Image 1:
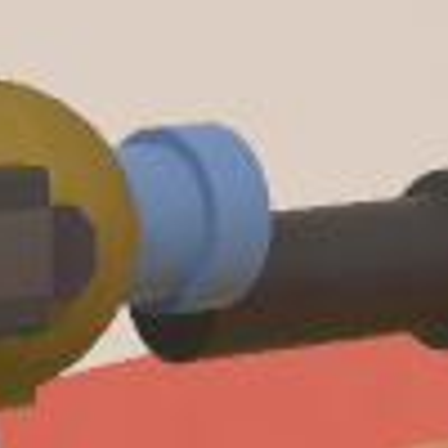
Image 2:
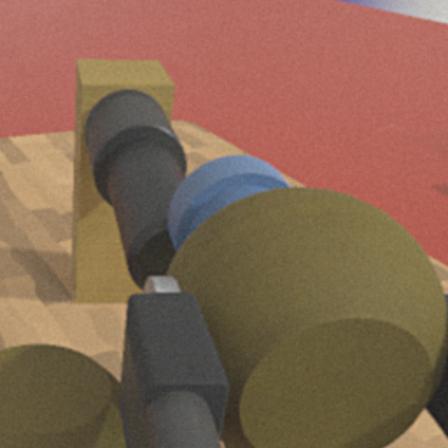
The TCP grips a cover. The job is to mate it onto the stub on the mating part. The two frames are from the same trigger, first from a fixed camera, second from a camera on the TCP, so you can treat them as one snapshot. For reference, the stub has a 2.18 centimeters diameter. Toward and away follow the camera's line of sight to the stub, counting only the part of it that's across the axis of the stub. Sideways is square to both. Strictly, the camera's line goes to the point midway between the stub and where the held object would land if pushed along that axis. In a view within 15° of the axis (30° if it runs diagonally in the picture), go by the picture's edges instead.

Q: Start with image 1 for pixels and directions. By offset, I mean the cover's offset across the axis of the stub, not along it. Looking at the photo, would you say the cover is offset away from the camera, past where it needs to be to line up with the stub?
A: No
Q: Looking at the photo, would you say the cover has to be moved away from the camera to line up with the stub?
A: Yes
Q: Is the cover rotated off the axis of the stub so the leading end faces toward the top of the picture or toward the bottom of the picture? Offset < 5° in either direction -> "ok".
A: ok
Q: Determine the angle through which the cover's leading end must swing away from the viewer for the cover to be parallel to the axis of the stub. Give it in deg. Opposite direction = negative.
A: 0
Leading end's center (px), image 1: x=210, y=215
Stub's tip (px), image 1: x=163, y=294
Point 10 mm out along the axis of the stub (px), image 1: x=115, y=300
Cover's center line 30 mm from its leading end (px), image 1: x=61, y=231
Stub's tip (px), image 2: x=173, y=262
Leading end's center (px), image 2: x=228, y=213
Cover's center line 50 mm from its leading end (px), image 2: x=298, y=334
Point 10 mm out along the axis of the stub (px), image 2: x=181, y=283
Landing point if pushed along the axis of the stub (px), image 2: x=228, y=213
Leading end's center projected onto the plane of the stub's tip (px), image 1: x=212, y=215
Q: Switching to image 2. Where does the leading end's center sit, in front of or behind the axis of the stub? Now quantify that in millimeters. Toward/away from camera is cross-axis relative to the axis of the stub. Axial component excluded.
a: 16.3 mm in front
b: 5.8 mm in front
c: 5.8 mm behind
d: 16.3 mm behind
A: b
